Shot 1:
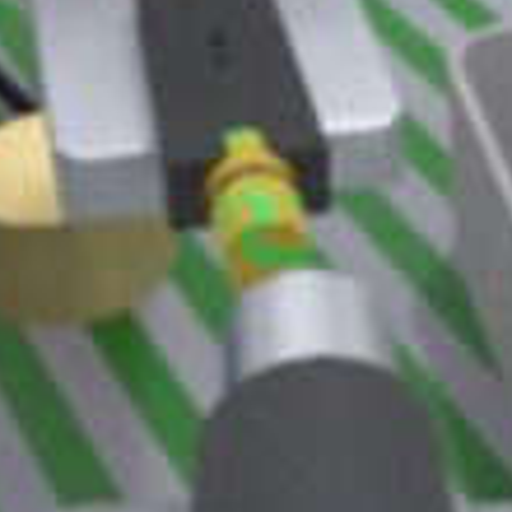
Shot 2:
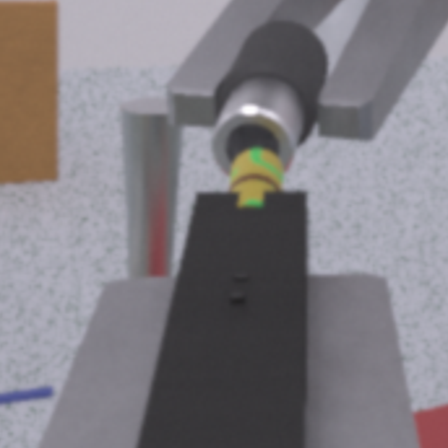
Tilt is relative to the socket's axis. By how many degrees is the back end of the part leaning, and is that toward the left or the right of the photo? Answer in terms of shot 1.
6°, toward the left.
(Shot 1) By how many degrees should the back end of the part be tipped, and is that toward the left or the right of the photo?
6°, toward the right.
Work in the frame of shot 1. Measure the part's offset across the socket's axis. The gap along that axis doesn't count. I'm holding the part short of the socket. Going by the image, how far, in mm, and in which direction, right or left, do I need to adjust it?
2 mm, right
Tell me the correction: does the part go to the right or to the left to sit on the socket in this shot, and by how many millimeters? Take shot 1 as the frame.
To the right, 2 millimeters
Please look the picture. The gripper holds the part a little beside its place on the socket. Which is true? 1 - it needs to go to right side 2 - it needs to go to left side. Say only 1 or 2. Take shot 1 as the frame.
1
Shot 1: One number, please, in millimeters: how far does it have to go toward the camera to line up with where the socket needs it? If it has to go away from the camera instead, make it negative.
-1 mm
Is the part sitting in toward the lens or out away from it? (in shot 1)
in
